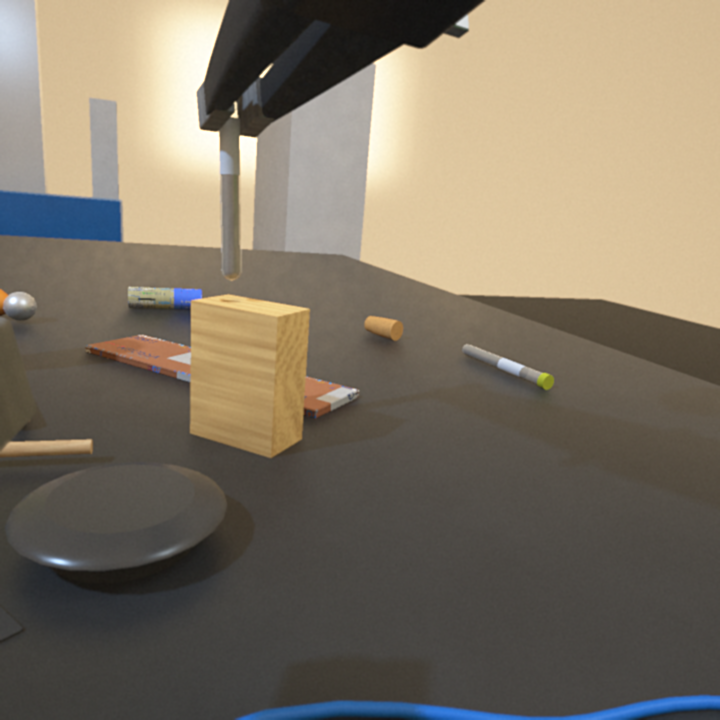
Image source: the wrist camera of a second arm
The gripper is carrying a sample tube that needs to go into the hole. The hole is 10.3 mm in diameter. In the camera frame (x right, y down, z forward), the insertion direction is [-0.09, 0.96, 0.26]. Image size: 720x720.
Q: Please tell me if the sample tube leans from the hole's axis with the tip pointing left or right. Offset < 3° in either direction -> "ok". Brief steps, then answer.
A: Tip at [231, 280]
50 mm back along its center line: [230, 172]
If it were straight, that would be at [234, 172]
The difference has a component of 4.6 px left
At about 2.21 px/mm, that's 4.6 / 2.21 = 2.1 mm
Its rear end leans asin(2.1 / 50) = 2° that way, so its tip points right
=> ok
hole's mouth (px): [231, 300]
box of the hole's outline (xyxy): [220, 298, 241, 302]
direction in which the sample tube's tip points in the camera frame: [-0.04, 0.96, 0.26]
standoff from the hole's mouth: 10.1 mm
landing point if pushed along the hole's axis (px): [231, 300]
